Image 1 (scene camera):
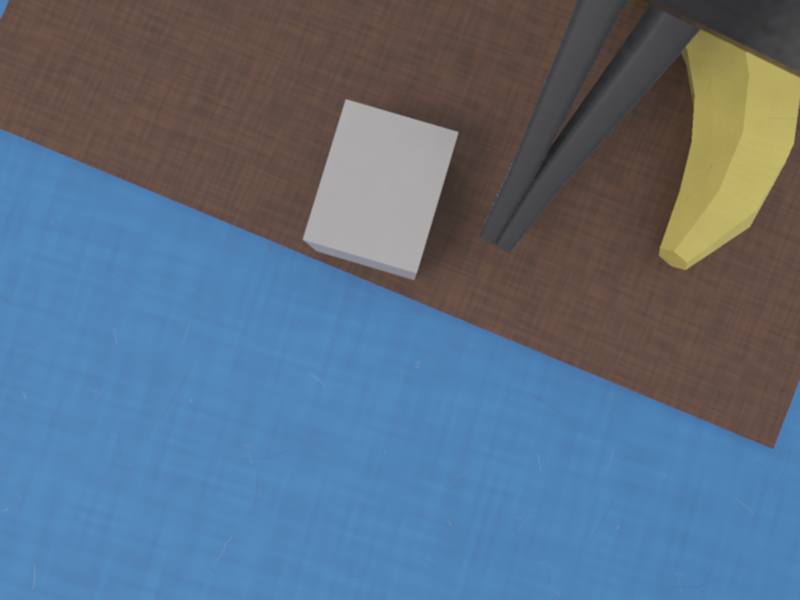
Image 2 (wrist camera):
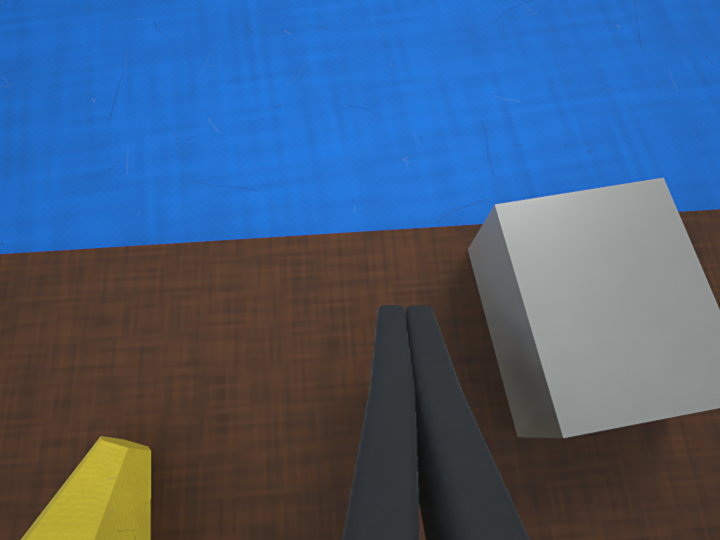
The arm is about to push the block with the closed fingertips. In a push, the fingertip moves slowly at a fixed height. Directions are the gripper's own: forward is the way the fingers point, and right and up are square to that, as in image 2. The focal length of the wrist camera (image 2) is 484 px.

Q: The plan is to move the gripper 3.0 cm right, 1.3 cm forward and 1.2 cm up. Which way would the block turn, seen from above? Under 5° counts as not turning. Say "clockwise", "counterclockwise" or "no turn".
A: clockwise

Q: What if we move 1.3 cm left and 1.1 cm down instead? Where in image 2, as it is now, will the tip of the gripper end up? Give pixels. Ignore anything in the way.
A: (343, 378)

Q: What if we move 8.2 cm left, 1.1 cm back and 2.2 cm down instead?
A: (37, 443)
